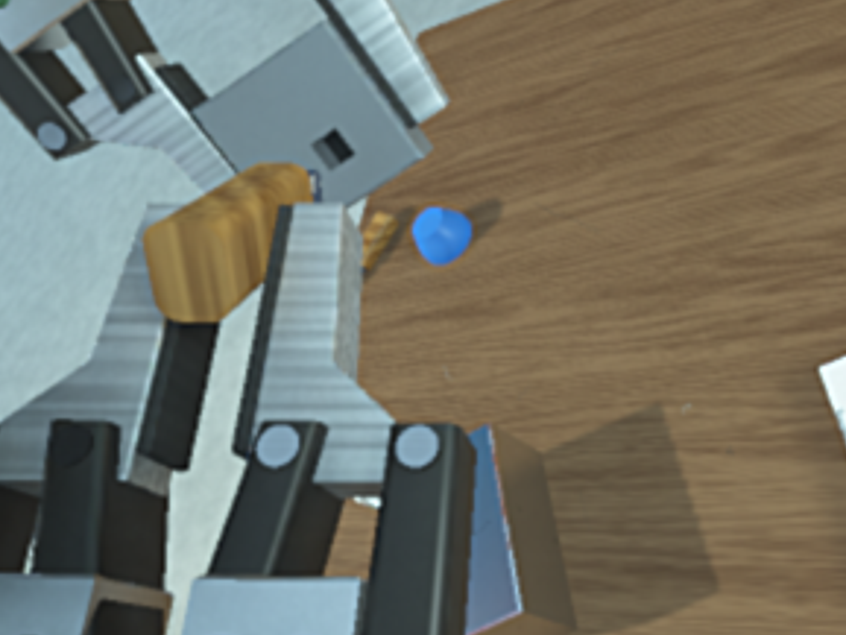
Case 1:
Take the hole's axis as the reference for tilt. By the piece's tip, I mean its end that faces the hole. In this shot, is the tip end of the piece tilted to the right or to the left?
It's tilted to the right.
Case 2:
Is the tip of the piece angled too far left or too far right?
Too far right
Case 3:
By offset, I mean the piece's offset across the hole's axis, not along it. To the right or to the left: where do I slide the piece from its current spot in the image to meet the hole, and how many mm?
To the left, 1.2 mm
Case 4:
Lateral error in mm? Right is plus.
1.2 mm
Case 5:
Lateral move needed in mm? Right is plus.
-1.2 mm
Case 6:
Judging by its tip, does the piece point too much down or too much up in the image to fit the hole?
up
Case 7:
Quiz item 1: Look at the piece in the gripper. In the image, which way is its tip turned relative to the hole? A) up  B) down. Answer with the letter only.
A
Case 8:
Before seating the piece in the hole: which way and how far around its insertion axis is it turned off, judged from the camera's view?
clockwise 34°
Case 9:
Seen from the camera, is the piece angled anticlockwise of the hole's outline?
No
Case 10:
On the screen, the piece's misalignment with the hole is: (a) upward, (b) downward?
(b) downward
